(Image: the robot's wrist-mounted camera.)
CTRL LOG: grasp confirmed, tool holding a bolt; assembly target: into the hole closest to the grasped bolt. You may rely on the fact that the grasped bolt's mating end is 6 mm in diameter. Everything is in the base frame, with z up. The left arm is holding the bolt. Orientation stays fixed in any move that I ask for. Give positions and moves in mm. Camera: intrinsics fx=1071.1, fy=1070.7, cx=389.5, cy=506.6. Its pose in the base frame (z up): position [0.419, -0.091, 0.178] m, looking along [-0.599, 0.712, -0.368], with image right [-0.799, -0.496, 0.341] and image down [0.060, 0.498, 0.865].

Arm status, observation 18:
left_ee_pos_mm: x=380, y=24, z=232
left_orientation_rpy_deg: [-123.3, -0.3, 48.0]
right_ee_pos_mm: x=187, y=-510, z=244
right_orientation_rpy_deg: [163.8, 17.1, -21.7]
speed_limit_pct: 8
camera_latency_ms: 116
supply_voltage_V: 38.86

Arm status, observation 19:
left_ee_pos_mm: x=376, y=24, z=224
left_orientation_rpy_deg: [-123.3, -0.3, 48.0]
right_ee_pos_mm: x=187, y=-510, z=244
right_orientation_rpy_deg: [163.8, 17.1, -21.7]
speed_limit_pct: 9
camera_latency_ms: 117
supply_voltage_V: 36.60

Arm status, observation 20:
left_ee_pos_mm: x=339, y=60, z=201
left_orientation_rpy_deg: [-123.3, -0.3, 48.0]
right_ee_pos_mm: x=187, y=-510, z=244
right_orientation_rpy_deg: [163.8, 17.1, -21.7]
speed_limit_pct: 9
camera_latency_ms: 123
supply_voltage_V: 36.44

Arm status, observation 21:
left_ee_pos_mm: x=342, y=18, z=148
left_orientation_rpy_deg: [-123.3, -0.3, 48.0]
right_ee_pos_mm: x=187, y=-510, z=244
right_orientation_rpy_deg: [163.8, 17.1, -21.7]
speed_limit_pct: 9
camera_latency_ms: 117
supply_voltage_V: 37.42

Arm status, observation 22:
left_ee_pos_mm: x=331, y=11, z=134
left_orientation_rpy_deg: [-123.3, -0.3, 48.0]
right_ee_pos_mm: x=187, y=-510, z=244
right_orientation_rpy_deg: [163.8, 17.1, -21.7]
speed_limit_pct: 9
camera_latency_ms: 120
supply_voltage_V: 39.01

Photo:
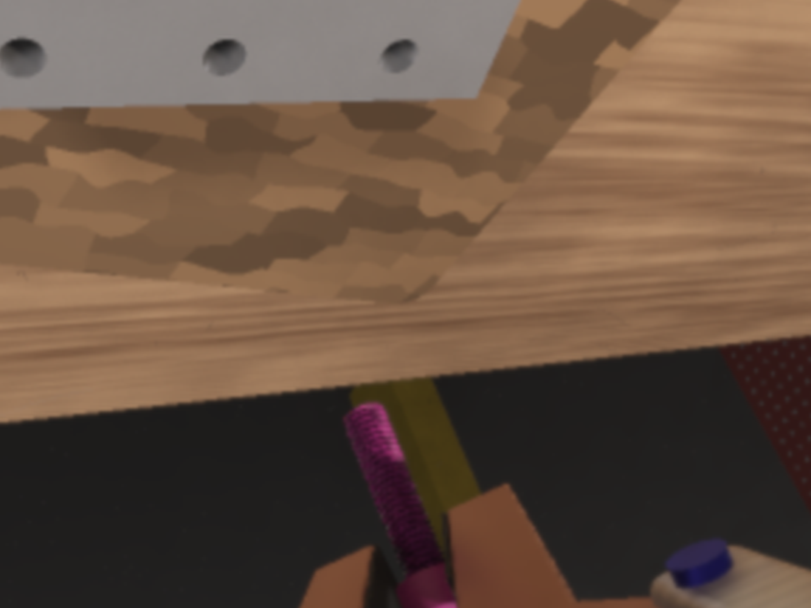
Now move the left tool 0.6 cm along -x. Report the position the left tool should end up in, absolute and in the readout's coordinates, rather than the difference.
x=325, y=11, z=134
